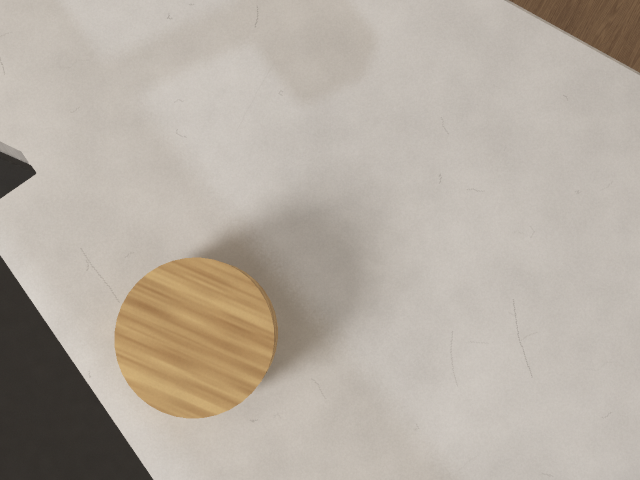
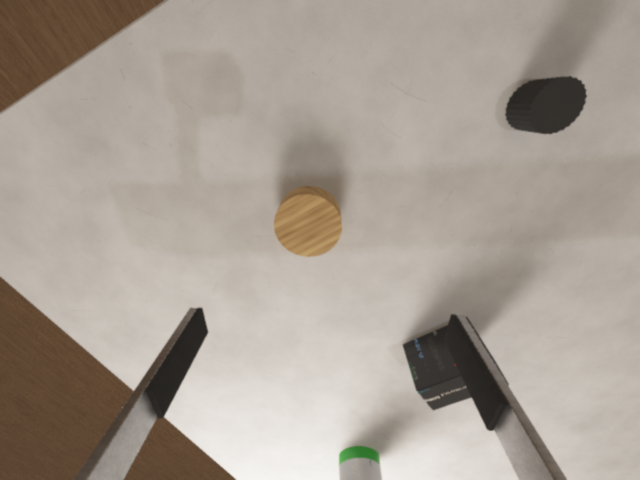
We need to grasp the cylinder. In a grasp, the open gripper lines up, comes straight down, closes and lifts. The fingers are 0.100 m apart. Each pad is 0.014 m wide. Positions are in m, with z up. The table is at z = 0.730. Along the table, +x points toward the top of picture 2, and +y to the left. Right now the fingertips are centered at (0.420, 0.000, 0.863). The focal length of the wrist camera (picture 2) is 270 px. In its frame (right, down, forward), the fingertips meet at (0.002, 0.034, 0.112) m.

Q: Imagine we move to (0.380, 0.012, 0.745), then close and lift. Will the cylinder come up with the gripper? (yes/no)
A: no
